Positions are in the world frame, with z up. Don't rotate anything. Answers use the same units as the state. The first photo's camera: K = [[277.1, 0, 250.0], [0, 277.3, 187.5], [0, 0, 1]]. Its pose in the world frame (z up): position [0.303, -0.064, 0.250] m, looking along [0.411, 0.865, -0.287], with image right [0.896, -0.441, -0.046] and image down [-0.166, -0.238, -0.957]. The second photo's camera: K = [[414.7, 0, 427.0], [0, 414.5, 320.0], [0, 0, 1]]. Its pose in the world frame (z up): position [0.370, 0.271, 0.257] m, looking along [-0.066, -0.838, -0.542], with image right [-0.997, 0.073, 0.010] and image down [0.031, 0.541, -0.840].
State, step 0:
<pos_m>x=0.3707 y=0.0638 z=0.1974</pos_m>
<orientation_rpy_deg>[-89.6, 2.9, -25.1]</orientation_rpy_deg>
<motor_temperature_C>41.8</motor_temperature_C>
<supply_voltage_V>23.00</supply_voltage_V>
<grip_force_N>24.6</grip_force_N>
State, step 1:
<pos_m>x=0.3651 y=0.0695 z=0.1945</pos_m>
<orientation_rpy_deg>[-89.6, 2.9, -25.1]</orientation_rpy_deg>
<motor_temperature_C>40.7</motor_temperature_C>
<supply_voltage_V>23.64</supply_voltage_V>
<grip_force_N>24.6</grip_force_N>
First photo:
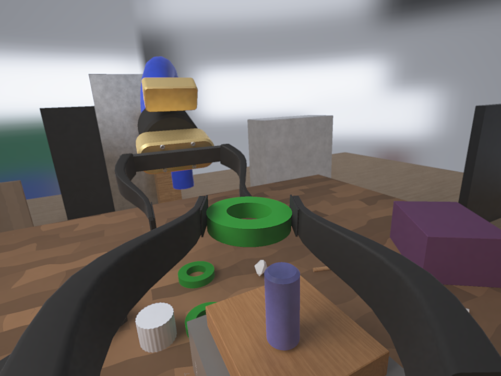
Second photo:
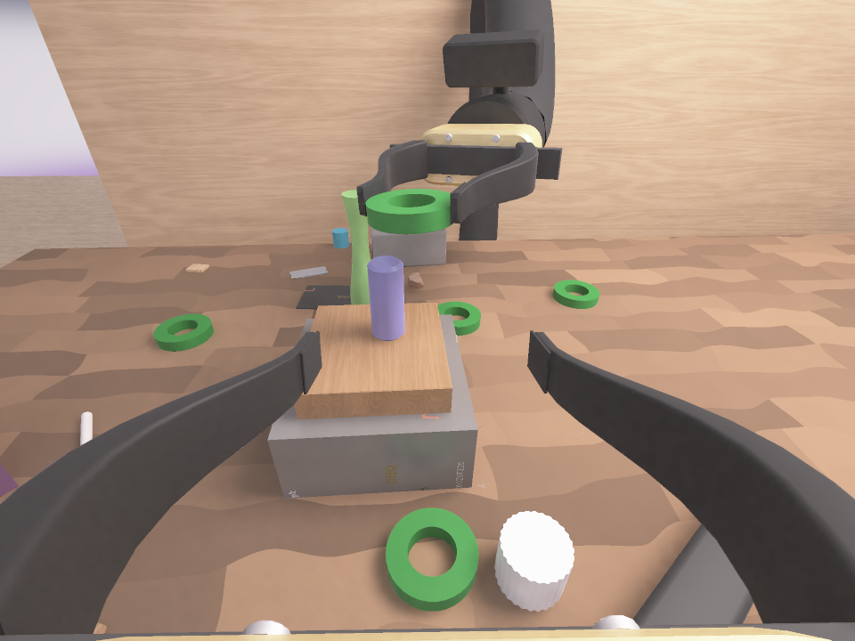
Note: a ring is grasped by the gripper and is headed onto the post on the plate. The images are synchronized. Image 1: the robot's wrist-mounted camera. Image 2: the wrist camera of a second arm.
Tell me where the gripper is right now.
x=0.3651 y=0.0695 z=0.1945
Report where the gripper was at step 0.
x=0.3707 y=0.0638 z=0.1974
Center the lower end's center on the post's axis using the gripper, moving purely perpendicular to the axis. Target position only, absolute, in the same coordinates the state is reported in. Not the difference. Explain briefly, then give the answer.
Now at x=0.3651 y=0.0695 z=0.1945
Move by x=0.0154 y=-0.0086 z=0.0000
x: 0.3651 + 0.0154 = 0.3805
y: 0.0695 - 0.0086 = 0.0609
z: 0.1945 + 0.0000 = 0.1945
Answer: x=0.3805 y=0.0609 z=0.1945
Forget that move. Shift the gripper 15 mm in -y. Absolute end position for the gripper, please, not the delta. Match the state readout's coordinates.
x=0.3651 y=0.0545 z=0.1945
